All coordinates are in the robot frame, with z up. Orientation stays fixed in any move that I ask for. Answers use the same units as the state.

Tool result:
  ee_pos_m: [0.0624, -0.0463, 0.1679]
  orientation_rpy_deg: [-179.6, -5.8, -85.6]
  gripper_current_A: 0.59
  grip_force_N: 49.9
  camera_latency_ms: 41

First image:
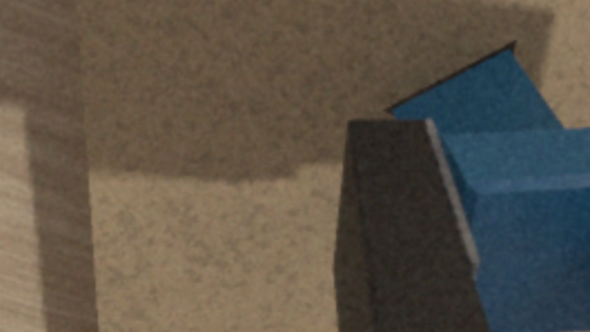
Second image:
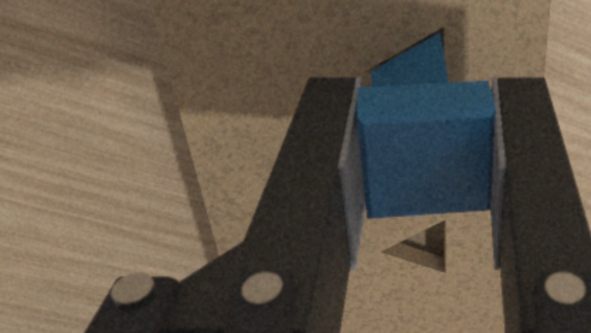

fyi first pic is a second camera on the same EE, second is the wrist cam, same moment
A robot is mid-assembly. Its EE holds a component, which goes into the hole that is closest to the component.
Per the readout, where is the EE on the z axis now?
0.1679
